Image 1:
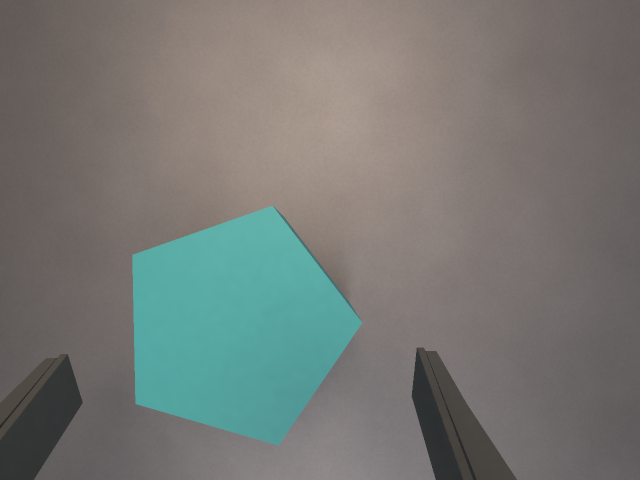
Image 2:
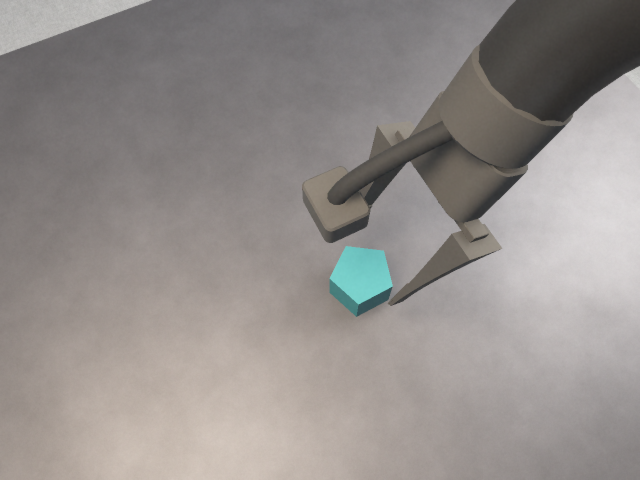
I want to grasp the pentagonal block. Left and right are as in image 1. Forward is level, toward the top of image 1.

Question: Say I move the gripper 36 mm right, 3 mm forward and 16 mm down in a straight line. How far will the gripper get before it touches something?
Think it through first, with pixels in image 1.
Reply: Path of the gripper's tip: (246, 374) to (388, 347)
Height above the table: 42 mm to 27 mm
After 15 mm, a finger hits the pentagonal block at (136, 344).
Answer: About 15 mm
